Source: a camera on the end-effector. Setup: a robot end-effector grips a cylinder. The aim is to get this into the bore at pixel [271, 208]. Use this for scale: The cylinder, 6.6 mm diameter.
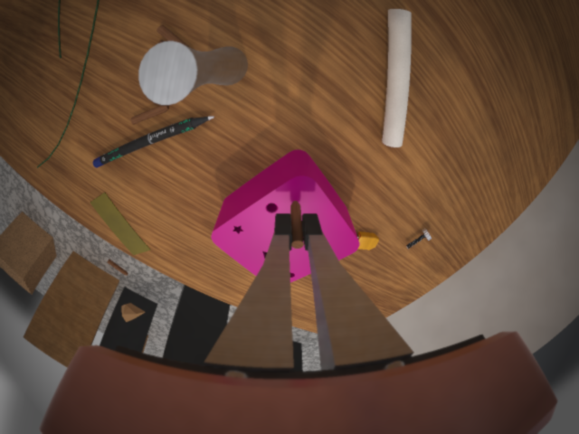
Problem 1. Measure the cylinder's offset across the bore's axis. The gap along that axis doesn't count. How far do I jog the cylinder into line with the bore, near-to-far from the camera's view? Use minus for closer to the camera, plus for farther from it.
+4 mm

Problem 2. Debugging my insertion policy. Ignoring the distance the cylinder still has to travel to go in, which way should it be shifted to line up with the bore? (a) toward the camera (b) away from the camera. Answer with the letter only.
b

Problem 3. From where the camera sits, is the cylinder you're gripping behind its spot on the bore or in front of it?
In front

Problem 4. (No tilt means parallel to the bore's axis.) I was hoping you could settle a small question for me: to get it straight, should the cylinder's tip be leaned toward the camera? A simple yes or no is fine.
No

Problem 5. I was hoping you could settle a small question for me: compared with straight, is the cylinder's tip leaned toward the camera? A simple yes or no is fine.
Yes

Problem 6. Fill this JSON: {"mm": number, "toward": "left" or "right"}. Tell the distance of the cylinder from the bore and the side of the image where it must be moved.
{"mm": 15, "toward": "left"}

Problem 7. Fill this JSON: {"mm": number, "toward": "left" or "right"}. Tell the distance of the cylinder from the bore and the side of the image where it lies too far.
{"mm": 15, "toward": "right"}

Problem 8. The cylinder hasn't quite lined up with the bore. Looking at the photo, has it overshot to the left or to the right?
It has overshot to the right.
